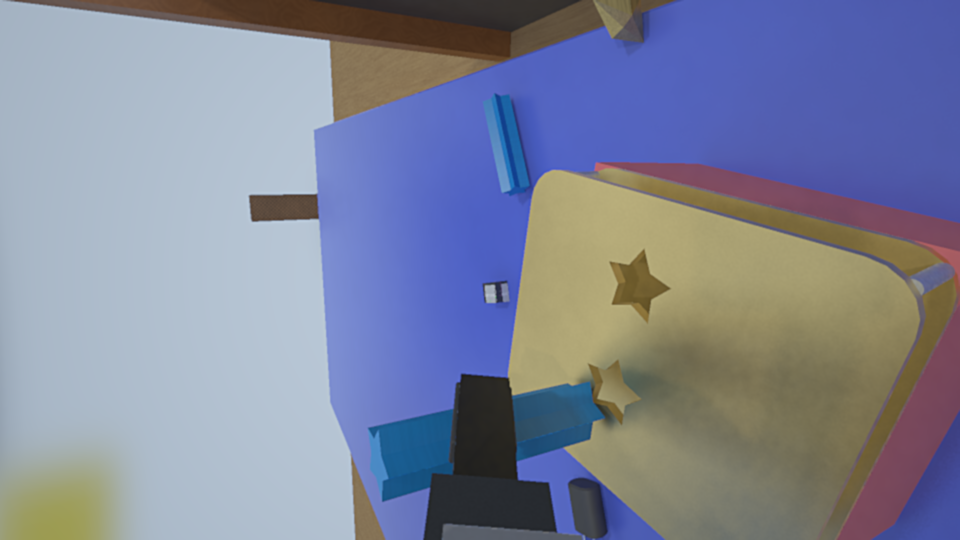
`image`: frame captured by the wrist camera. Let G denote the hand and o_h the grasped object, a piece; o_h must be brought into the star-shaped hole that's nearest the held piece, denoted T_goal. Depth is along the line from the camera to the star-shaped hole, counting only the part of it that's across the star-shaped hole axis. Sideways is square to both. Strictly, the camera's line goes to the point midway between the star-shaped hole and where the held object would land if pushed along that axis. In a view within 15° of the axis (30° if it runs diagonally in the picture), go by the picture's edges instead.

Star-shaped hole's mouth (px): (611, 389)
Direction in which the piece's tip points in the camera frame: [0.88, -0.07, 0.46]
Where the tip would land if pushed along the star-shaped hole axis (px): (590, 404)
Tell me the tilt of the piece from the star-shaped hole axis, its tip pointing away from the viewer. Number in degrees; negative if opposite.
-3.9
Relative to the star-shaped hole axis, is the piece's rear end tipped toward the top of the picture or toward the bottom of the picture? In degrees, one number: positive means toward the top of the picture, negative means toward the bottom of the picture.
7.0
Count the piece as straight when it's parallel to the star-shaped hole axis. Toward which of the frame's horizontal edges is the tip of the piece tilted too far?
Toward the bottom edge
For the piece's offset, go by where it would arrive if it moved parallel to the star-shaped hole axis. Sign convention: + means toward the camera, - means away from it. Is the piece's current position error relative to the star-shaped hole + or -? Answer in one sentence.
The error is -.
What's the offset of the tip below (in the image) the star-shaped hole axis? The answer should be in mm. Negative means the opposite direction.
2
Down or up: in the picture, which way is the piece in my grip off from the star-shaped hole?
down
